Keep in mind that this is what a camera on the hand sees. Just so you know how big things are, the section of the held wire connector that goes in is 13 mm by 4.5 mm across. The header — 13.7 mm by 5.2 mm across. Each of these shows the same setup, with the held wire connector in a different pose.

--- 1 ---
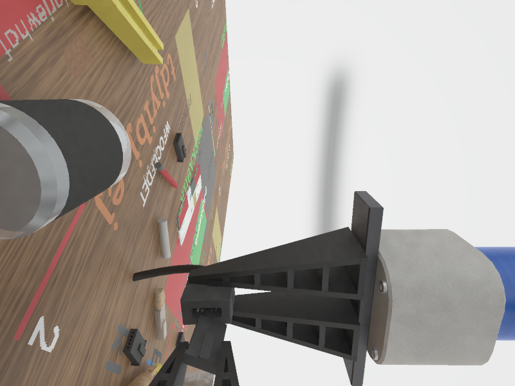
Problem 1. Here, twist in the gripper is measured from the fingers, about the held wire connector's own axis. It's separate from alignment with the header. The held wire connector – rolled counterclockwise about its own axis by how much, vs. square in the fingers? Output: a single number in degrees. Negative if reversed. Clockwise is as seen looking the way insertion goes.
-24

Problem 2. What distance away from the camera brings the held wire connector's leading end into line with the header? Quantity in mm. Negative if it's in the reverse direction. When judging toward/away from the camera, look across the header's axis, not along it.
-4

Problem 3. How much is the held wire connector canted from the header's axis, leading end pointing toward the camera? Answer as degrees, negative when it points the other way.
1

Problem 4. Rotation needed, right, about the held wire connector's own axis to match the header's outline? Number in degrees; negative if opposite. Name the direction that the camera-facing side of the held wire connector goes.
-24
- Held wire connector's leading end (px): (212, 322)
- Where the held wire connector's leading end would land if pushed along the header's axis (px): (212, 322)

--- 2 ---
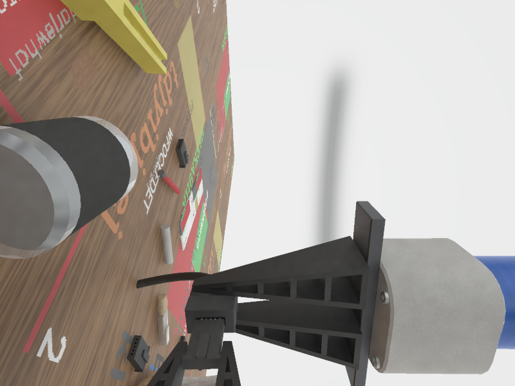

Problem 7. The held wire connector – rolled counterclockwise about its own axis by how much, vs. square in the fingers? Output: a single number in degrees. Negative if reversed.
0

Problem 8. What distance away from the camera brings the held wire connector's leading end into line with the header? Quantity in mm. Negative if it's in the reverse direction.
0

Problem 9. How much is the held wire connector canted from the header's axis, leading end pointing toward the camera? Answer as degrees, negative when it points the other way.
0

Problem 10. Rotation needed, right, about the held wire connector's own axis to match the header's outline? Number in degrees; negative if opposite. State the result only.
0
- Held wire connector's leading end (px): (209, 323)
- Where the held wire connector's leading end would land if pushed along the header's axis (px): (210, 321)

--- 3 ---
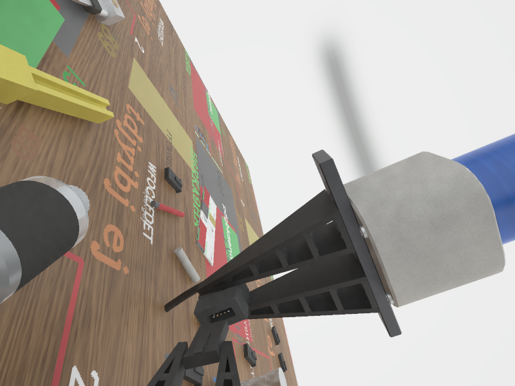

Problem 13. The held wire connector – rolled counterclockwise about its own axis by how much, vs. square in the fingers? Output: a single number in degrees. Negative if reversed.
16

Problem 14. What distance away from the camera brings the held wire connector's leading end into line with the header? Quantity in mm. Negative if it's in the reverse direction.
-1

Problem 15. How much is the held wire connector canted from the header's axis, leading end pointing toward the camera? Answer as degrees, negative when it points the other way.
-8

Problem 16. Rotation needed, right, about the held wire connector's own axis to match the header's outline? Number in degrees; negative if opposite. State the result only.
-7
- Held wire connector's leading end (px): (214, 326)
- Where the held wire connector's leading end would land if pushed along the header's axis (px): (216, 317)

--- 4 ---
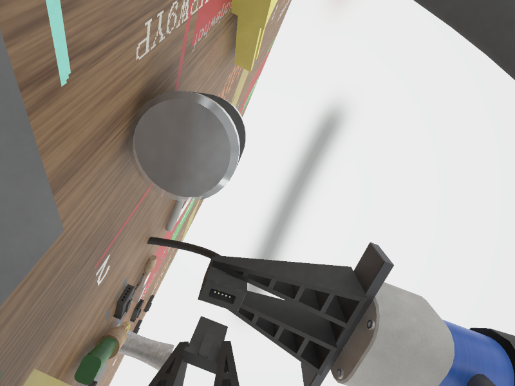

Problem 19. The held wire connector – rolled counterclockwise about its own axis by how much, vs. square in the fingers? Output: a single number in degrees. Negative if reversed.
-22

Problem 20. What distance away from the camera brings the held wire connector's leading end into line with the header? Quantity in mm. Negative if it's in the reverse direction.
-1

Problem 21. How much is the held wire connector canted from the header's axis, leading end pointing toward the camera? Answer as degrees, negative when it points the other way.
-3

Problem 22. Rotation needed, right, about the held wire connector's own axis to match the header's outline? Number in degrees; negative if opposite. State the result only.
1
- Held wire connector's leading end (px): (213, 324)
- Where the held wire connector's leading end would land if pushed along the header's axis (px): (218, 297)

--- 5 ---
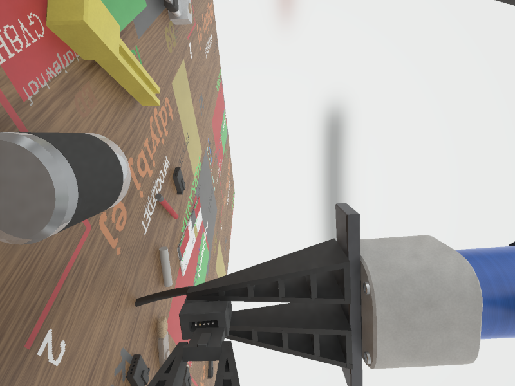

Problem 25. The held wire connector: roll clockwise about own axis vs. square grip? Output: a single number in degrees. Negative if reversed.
0

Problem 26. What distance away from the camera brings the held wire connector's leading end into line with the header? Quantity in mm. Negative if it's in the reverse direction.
1

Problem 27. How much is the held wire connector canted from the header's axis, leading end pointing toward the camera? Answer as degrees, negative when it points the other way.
-16

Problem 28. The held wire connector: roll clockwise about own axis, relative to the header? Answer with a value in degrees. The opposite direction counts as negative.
4
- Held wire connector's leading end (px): (210, 332)
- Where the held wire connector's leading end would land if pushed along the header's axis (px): (212, 325)

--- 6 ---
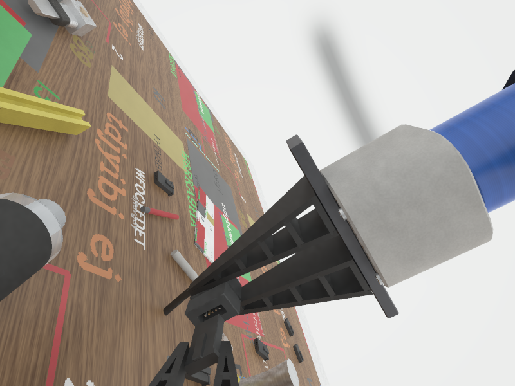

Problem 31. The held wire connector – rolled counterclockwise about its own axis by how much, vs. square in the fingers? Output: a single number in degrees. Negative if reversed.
30

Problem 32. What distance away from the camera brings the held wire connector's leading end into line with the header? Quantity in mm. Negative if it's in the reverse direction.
0

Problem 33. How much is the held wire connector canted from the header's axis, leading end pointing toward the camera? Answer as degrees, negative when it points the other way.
0

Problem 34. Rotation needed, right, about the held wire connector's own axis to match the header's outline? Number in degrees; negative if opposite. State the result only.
0
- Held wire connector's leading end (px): (209, 323)
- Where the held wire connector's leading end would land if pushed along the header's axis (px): (211, 314)

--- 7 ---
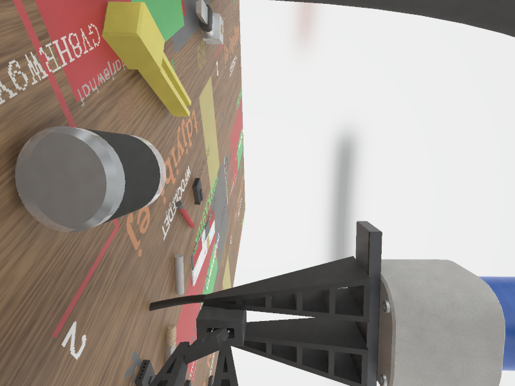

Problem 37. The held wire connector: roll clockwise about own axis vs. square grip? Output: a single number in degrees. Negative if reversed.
-22

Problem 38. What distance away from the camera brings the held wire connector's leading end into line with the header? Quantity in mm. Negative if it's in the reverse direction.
1

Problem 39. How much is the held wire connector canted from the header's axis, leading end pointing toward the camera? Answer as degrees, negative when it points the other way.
-18

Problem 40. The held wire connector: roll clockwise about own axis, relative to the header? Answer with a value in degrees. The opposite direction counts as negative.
-23
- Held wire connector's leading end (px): (214, 336)
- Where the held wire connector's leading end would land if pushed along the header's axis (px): (216, 329)
